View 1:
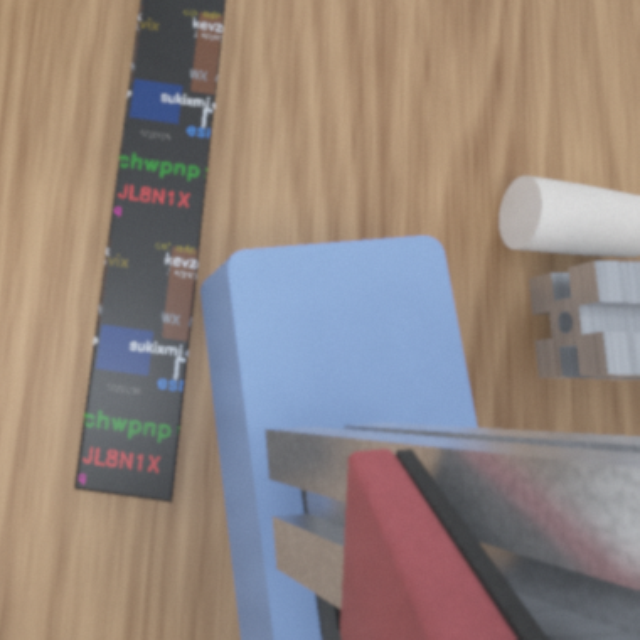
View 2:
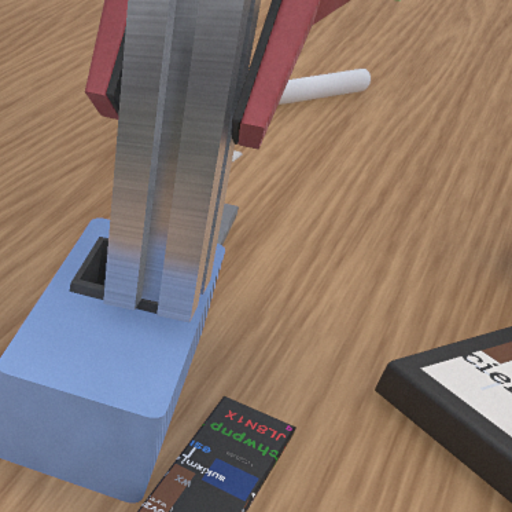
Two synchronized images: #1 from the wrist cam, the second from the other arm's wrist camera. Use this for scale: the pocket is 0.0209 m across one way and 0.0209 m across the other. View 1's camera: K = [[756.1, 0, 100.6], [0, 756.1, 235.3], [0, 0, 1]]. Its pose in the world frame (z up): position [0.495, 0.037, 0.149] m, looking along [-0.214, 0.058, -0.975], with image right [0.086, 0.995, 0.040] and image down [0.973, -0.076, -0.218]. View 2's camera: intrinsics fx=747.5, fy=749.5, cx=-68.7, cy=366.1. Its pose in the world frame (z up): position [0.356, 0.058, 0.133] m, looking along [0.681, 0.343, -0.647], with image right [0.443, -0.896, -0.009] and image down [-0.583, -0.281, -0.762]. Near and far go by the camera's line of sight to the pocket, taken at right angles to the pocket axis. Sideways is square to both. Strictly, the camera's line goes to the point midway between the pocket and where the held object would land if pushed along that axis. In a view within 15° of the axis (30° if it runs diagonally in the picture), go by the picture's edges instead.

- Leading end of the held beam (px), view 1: (334, 493)
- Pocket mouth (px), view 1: (394, 548)
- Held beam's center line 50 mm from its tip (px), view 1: (573, 561)
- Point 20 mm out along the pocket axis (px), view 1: (461, 577)
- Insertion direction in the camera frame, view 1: [-0.04, 0.22, 0.98]
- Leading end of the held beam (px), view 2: (157, 291)
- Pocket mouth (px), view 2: (132, 268)
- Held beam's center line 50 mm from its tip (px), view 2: (186, 76)
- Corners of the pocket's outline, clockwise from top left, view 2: (103, 239), (183, 258), (164, 300), (79, 279)
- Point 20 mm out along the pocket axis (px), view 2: (146, 196)
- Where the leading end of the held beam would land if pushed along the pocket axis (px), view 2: (156, 294)
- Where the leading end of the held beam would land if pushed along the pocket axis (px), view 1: (332, 493)

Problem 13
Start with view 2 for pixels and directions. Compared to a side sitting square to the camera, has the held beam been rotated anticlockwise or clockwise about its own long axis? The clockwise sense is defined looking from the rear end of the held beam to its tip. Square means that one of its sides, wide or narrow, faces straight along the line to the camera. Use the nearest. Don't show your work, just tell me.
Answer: Clockwise

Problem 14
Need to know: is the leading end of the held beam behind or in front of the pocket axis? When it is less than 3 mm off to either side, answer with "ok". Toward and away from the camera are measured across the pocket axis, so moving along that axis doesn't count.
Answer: In front

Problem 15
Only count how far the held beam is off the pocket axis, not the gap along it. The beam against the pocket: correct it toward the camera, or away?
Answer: away

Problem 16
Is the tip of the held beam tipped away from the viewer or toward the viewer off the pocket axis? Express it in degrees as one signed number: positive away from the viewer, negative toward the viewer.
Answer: -1.1

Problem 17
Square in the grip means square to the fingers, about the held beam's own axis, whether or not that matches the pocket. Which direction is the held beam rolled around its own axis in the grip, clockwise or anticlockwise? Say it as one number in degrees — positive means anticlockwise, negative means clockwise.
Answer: -2.6

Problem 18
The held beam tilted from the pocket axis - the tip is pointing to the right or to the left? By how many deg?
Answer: Right, 4.2°

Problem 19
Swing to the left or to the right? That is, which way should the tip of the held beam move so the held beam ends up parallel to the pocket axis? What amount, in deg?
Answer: Left, 4.2°

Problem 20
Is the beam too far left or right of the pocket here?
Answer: right

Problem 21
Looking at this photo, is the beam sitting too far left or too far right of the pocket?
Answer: It's sitting too far right.

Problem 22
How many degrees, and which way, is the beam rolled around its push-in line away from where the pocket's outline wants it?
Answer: 2.6° clockwise.

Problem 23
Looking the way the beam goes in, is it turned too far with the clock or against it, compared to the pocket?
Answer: With it
